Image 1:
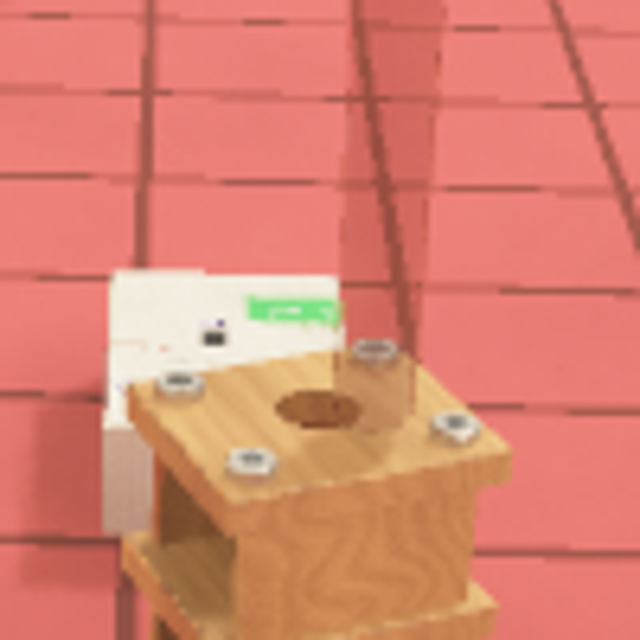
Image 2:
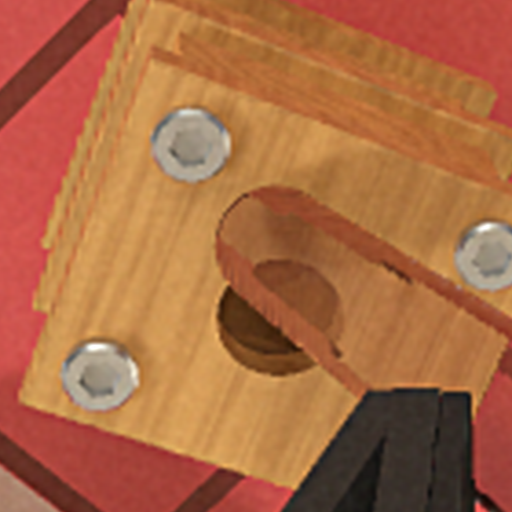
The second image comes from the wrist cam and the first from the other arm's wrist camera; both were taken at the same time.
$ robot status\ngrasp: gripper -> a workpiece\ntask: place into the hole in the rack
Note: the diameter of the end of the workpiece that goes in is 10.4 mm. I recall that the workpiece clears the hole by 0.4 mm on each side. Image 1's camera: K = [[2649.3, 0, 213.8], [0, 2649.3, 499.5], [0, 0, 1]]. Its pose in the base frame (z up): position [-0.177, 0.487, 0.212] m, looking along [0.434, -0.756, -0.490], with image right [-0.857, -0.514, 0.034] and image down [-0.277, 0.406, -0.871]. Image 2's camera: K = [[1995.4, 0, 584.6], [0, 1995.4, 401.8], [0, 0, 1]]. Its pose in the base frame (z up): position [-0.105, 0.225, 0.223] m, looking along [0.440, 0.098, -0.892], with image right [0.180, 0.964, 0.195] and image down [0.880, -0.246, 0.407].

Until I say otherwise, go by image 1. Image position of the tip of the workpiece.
(372, 409)

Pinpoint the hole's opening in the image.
(319, 409)

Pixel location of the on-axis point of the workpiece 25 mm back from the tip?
(382, 252)

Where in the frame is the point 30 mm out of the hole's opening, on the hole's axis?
(332, 192)

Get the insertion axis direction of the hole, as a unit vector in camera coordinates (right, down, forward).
[-0.03, 0.87, 0.49]

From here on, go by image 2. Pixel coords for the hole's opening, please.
(280, 318)

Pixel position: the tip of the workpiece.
(271, 243)

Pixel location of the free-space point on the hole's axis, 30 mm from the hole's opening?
(303, 464)

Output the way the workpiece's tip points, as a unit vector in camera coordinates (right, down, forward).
[-0.38, -0.25, 0.89]

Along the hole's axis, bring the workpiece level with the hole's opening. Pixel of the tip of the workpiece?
(270, 231)

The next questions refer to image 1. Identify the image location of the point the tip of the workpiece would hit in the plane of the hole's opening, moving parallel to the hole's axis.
(371, 429)

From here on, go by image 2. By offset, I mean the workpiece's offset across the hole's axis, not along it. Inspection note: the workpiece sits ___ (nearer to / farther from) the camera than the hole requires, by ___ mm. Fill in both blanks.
Nearer to, 8.2 mm

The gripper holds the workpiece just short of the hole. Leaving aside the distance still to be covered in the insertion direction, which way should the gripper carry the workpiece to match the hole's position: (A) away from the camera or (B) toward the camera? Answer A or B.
A

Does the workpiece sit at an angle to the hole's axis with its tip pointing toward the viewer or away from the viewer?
away

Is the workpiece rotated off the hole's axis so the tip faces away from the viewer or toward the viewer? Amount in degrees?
7° away

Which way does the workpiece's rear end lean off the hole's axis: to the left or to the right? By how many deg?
12° right

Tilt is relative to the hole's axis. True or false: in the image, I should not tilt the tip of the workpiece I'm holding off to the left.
True

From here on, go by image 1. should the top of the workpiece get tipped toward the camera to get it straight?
no

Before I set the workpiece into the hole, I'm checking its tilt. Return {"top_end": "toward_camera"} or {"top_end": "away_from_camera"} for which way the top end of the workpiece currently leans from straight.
{"top_end": "toward_camera"}
